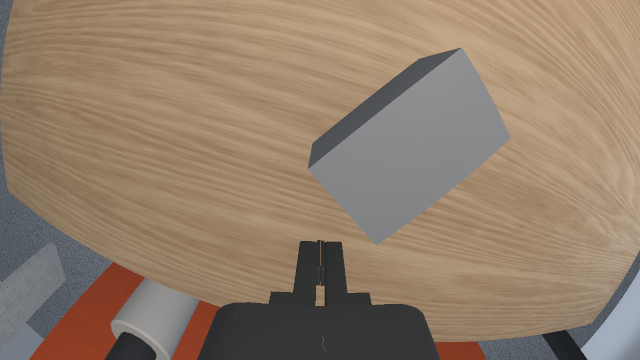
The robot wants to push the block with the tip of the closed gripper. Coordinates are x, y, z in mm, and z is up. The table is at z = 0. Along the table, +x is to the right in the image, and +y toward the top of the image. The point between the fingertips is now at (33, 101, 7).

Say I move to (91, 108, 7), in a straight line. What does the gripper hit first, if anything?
Nothing

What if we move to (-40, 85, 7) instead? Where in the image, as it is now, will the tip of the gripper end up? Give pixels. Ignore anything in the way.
(223, 262)

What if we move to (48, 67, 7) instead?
(339, 284)

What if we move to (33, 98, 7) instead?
(320, 252)
